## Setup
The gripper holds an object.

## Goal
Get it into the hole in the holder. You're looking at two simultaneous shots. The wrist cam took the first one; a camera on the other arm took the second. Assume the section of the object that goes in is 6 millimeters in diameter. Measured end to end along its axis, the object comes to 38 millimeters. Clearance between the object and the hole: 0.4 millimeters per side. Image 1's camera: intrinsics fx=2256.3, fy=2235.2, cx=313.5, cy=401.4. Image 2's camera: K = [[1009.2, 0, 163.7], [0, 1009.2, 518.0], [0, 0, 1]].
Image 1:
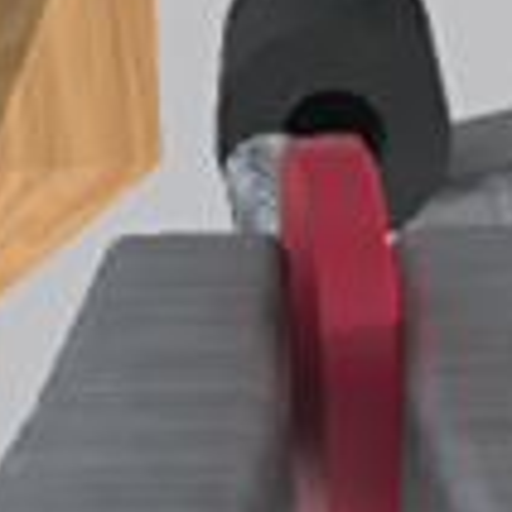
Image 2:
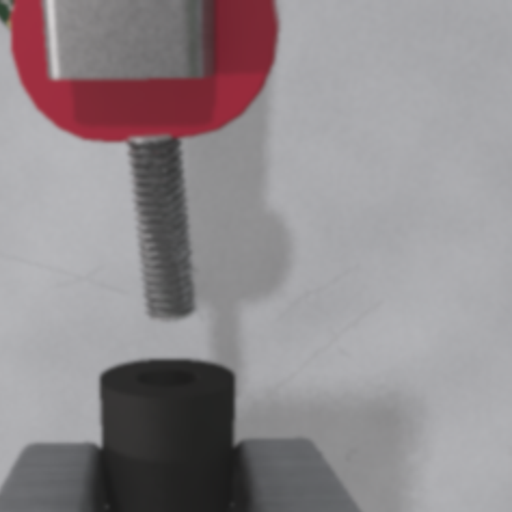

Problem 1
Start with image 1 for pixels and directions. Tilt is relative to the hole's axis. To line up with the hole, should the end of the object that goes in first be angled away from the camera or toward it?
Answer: away

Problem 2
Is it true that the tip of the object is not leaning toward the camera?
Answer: No

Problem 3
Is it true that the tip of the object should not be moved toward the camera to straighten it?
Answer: Yes

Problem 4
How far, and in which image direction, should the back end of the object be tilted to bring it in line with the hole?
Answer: 7° to the left

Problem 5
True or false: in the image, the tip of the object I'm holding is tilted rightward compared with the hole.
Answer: False

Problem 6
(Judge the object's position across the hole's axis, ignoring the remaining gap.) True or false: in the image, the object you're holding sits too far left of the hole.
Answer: True

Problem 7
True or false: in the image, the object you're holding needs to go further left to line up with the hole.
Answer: False
